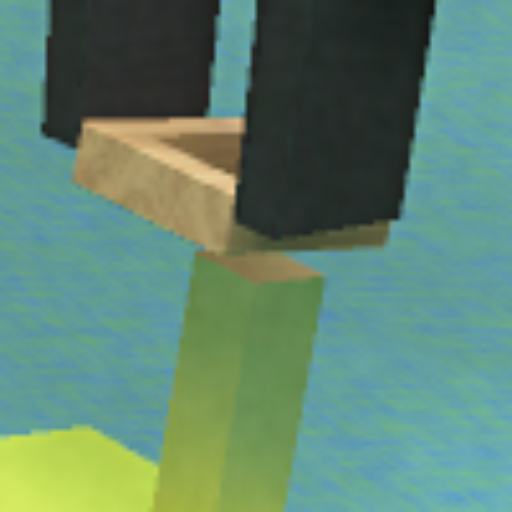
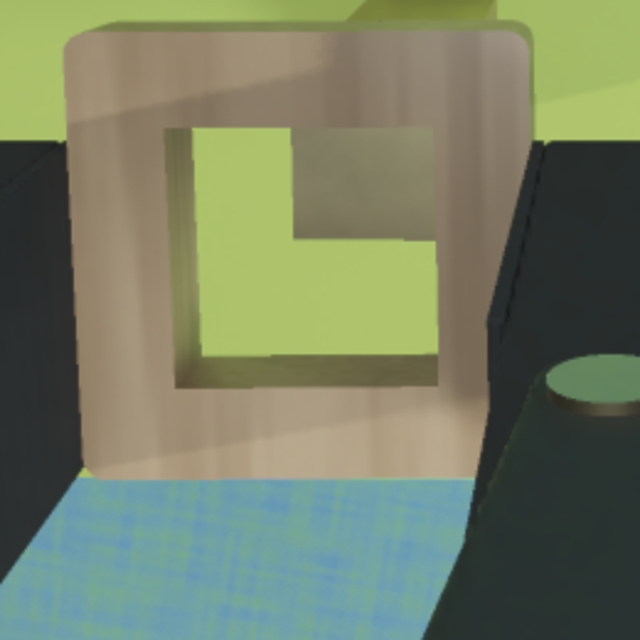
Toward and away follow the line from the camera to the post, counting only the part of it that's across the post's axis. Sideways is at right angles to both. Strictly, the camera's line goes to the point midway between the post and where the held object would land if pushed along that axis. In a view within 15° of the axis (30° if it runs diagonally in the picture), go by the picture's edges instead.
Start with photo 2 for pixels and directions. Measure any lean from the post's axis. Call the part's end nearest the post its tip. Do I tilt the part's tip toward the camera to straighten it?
Yes.
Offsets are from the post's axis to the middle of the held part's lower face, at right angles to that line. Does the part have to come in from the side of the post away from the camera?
Yes
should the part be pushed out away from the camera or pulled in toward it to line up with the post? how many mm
pulled in toward the camera, 5 mm
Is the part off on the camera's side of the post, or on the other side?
the other side
